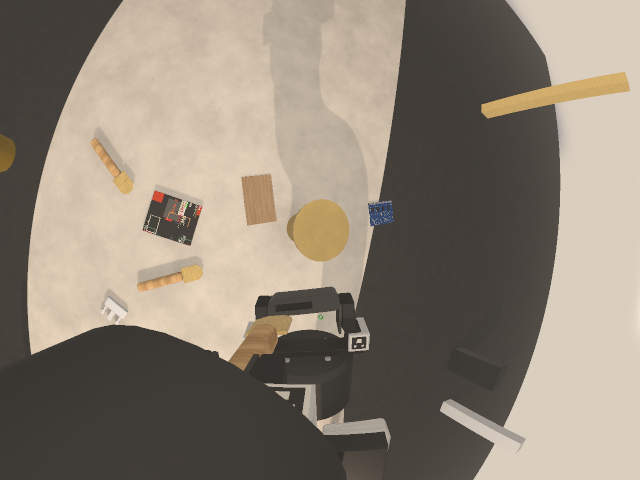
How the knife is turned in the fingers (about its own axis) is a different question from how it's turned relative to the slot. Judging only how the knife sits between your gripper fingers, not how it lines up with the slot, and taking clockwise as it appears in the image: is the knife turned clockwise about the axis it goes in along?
No
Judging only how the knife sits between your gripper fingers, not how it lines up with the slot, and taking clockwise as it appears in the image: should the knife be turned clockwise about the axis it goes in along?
Yes
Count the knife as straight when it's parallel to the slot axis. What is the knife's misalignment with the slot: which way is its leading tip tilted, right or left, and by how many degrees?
Right, 2.7 degrees
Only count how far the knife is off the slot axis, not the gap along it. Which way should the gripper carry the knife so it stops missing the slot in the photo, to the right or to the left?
It should carry it to the right.
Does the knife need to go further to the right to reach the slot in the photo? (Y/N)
Y
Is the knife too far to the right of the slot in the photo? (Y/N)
N
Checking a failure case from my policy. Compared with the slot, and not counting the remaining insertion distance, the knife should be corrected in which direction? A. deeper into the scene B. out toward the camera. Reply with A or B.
B
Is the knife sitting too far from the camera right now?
Yes
